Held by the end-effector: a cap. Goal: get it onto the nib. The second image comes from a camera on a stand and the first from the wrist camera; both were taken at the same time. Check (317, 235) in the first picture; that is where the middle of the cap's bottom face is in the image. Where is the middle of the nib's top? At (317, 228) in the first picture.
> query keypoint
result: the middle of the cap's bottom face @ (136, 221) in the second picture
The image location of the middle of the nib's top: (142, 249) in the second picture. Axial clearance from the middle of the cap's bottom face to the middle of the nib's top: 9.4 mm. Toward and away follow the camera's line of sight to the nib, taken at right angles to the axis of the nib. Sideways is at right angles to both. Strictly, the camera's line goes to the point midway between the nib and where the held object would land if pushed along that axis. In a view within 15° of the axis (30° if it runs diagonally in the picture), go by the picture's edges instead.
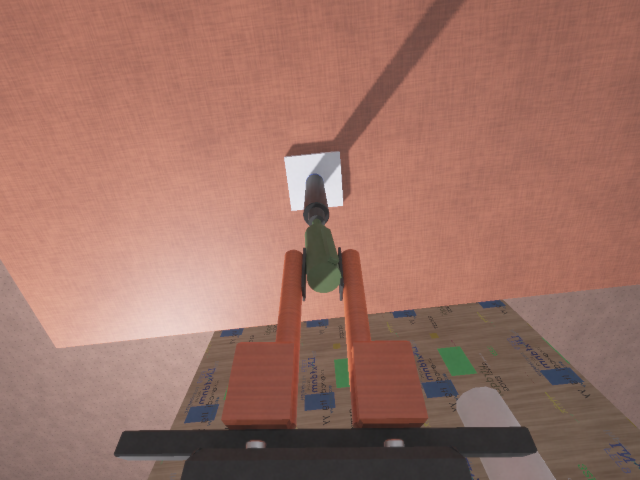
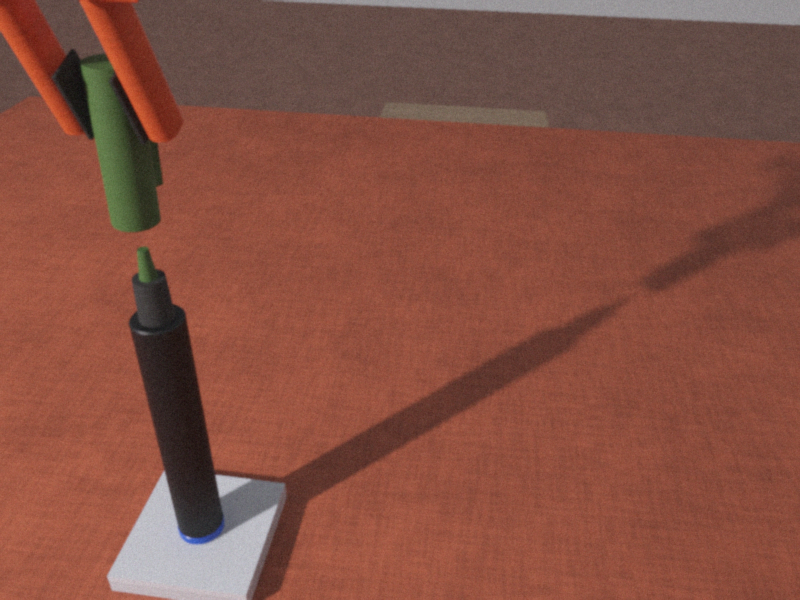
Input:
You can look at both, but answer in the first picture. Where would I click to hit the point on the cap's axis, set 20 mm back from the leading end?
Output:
(319, 250)
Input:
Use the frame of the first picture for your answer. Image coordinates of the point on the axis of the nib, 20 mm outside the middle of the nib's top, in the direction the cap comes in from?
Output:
(317, 242)
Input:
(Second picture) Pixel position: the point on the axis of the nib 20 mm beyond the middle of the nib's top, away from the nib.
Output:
(129, 188)
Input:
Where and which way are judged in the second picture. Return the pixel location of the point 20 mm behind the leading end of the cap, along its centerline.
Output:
(125, 157)
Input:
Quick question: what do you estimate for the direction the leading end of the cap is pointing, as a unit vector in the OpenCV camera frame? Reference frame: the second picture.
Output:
[-0.06, 0.82, 0.57]
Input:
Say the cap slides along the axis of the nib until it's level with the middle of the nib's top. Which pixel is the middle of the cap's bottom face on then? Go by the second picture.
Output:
(142, 249)
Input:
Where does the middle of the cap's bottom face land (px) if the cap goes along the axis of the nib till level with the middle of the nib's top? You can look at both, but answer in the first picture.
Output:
(316, 228)
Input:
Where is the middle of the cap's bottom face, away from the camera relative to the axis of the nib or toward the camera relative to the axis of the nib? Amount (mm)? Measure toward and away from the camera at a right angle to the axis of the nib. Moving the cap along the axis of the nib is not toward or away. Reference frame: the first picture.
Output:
0.0 mm
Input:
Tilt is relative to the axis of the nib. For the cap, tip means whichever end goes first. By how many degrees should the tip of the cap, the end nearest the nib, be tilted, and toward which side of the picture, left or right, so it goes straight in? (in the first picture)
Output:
2.5° to the right
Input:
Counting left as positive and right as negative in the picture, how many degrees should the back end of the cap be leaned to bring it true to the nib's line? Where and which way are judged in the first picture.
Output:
2.5°
